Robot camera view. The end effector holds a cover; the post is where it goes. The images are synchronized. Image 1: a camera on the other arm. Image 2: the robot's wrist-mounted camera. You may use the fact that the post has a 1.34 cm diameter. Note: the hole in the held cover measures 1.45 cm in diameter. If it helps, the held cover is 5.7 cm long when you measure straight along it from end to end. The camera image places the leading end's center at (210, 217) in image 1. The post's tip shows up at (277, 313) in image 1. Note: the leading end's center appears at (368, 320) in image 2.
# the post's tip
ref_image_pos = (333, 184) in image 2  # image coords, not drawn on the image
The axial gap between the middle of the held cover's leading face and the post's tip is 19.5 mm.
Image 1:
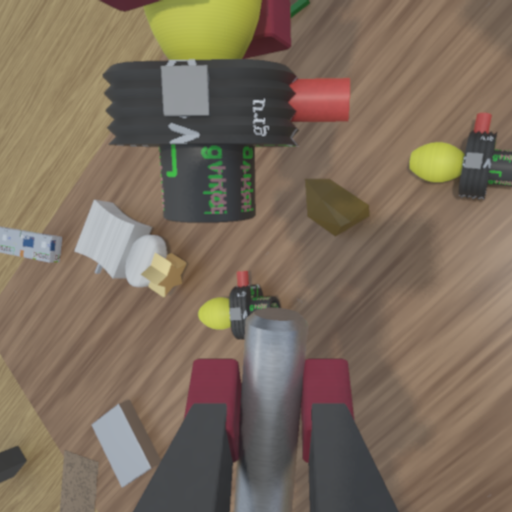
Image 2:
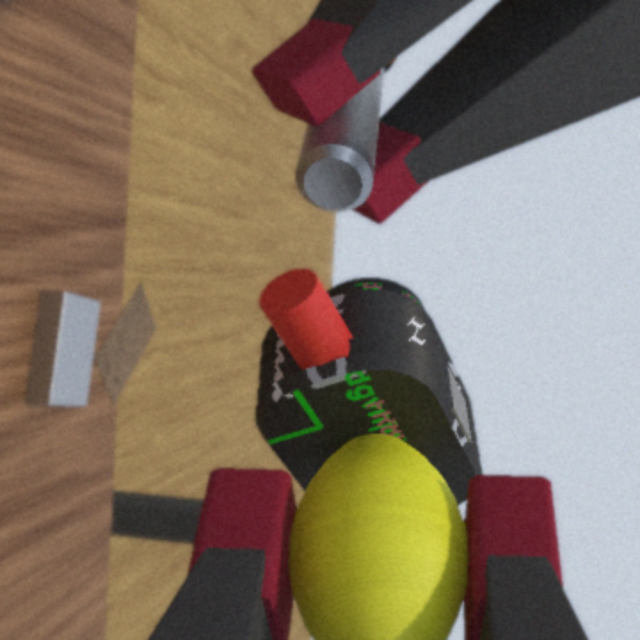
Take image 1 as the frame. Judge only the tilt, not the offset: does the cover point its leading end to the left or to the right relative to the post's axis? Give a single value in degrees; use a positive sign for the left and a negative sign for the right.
-4
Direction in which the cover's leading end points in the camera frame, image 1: [0.00, 0.97, 0.23]
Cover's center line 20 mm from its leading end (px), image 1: (206, 115)
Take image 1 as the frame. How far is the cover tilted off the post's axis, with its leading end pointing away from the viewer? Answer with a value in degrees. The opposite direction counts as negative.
3
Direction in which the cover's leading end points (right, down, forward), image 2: [-0.07, -0.65, 0.75]
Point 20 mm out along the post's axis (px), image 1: (284, 220)
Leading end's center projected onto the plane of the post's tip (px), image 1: (206, 308)
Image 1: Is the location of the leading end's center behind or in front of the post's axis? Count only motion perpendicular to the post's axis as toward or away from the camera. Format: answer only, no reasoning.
Behind
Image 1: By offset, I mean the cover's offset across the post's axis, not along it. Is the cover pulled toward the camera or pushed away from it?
pushed
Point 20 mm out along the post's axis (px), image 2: (321, 252)
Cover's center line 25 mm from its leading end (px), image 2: (374, 441)
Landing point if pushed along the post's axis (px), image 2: (374, 251)
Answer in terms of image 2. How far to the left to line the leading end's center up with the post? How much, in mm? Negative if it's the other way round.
8.7
